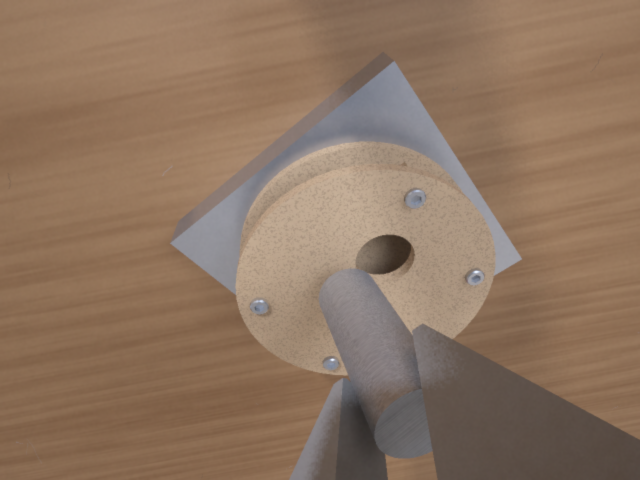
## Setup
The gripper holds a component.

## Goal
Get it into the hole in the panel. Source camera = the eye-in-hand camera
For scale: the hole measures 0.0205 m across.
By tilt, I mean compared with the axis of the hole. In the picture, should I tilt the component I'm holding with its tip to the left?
No
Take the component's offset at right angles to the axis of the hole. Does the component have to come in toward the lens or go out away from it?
in
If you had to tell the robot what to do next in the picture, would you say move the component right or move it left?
I'd say move it right.
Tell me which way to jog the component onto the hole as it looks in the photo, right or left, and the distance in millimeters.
Right, 15.5 millimeters
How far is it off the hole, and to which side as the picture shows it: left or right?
15.5 mm to the left
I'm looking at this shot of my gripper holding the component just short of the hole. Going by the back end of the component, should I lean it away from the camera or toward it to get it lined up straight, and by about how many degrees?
Away from the camera, 8°
